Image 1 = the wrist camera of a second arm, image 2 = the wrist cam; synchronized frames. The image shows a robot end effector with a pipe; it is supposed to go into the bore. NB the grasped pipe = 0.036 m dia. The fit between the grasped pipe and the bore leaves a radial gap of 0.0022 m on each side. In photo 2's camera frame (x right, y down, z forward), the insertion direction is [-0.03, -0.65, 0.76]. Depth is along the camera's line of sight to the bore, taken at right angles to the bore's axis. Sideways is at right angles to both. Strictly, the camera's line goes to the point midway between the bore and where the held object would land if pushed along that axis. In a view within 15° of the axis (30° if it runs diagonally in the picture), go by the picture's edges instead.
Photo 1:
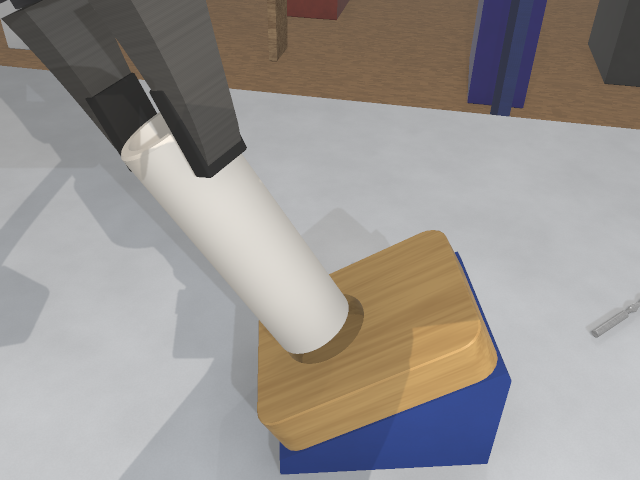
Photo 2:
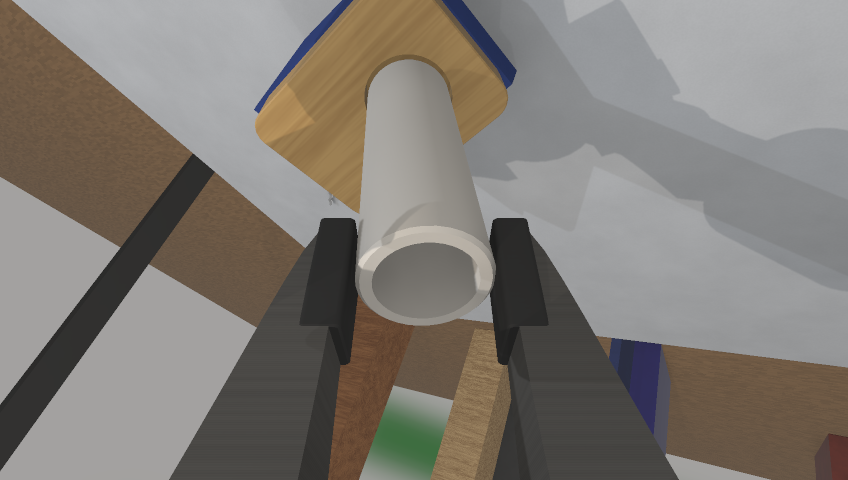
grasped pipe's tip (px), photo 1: (313, 321)
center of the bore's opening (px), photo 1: (324, 327)
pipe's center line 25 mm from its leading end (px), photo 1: (284, 284)
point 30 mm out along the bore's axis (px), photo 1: (292, 284)
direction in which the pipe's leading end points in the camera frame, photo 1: [0.49, 0.70, 0.52]
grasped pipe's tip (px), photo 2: (408, 101)
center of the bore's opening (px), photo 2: (408, 99)
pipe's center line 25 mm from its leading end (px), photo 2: (411, 127)
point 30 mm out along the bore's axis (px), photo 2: (409, 129)
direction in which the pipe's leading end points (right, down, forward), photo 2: [-0.07, -0.65, 0.75]
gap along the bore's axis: 7.6 mm
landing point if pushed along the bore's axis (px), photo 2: (408, 94)
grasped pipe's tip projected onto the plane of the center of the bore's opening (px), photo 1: (321, 331)
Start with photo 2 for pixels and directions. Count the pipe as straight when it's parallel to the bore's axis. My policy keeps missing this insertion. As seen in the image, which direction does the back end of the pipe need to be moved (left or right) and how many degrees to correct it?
Left, 2 degrees
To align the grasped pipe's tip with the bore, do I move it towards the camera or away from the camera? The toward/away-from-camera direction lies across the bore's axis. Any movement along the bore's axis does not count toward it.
away
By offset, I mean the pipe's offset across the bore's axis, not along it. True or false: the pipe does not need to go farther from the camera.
False
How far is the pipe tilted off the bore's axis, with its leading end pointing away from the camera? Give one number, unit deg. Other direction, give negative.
0
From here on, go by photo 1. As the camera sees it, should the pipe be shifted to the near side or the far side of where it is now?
the far side
